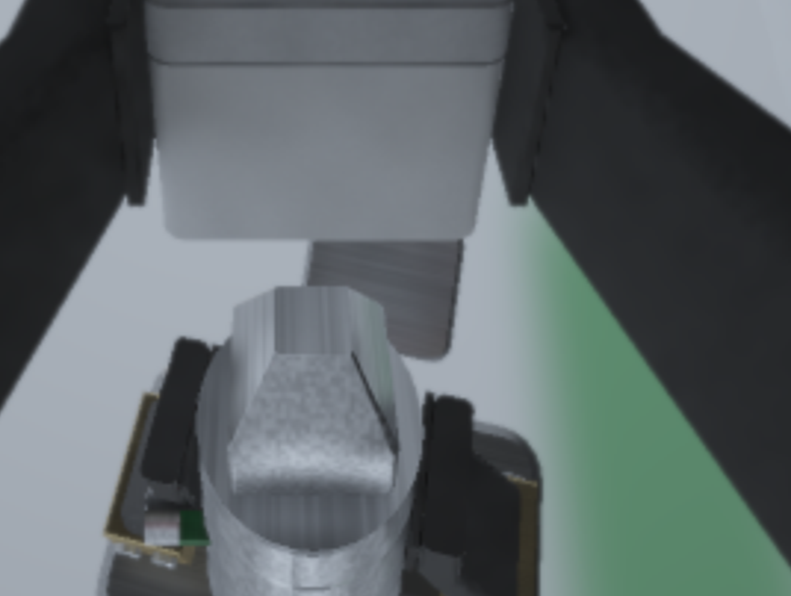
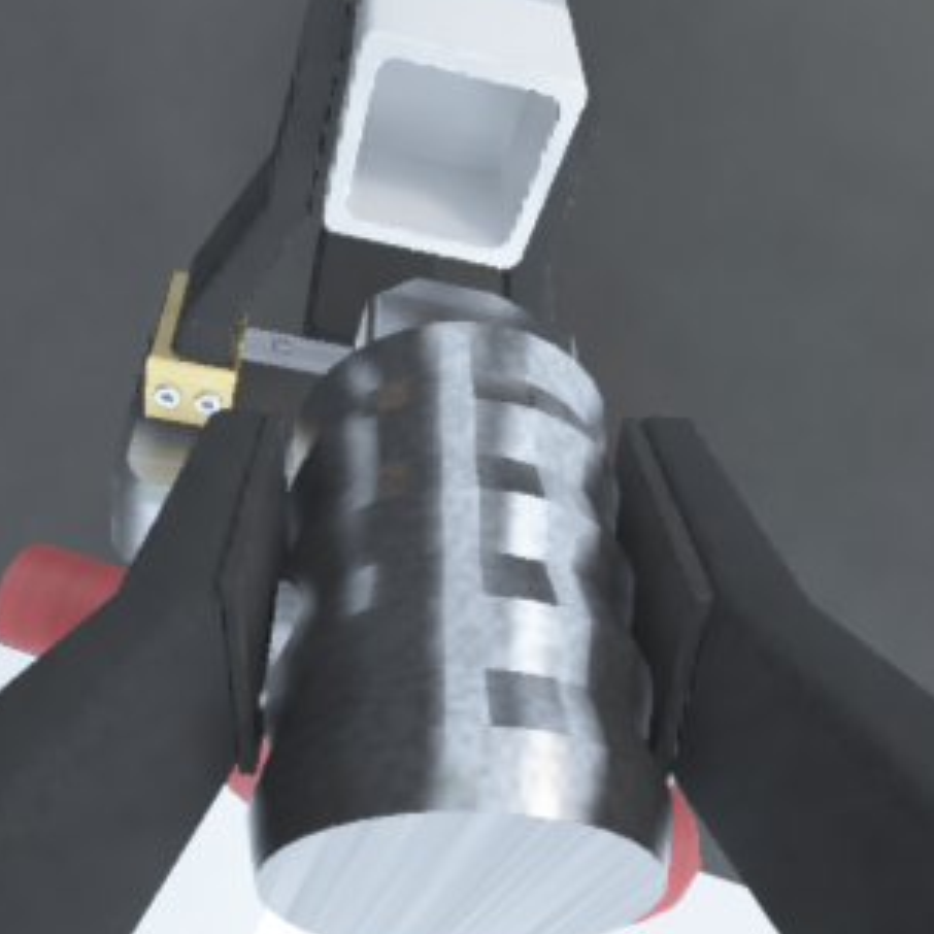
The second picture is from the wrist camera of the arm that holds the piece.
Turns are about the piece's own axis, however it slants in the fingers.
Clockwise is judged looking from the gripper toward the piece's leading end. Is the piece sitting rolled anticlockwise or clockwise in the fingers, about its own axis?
Clockwise
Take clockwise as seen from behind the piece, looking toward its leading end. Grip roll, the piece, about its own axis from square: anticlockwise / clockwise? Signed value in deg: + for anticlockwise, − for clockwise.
-13.2
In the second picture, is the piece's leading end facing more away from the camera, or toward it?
Away
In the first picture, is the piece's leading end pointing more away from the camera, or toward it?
Toward
